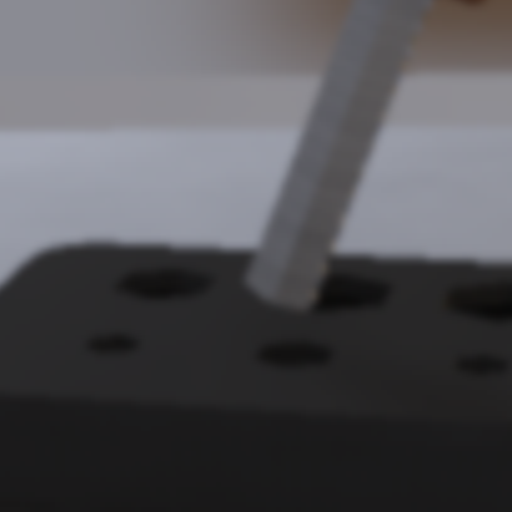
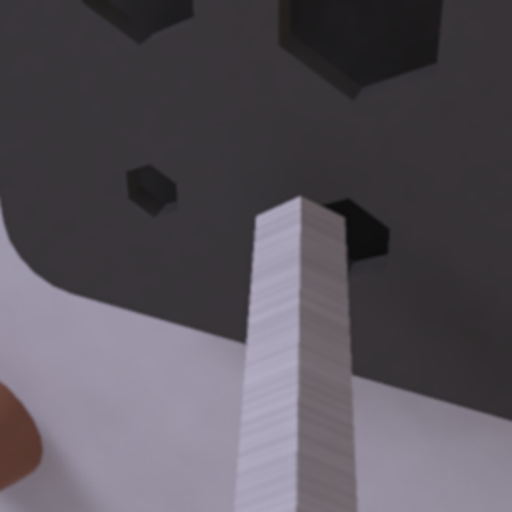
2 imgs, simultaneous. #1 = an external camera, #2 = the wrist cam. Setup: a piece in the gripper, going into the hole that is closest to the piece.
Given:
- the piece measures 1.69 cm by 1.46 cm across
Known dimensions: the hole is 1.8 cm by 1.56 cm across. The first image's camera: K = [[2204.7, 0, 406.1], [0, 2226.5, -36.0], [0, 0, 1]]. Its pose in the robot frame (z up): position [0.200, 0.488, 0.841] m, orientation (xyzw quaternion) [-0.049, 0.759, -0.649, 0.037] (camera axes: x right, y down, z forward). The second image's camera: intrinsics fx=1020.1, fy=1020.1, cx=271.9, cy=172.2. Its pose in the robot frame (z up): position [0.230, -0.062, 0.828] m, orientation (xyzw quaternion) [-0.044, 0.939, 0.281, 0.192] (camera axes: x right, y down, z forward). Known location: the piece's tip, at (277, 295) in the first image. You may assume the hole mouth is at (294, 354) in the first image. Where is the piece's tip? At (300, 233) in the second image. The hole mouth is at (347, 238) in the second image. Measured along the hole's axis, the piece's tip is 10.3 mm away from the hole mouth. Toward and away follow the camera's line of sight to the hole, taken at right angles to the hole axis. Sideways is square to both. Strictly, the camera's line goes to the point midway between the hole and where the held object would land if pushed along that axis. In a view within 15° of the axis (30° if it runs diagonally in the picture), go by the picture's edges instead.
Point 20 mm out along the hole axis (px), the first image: (294, 261)
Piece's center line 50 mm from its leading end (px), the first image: (361, 81)
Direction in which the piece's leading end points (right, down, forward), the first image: [-0.36, 0.91, 0.19]
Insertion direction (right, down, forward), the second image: [0.38, -0.51, 0.77]
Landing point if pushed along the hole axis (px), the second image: (321, 201)
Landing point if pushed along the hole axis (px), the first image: (277, 342)

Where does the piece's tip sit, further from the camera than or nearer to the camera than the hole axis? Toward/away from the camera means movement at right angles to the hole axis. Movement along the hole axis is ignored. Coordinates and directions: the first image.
Further

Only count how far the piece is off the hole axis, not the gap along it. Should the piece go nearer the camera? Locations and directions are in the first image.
Yes

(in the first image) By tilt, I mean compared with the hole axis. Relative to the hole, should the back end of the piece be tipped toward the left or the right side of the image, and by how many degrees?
Toward the left side, 20 degrees

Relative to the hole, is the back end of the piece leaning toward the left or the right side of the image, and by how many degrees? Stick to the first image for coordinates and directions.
Toward the right side, 20 degrees

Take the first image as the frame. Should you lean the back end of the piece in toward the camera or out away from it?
away

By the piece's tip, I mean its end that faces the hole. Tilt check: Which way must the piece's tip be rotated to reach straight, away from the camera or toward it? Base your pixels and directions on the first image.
The tip must be rotated 4° toward the camera.
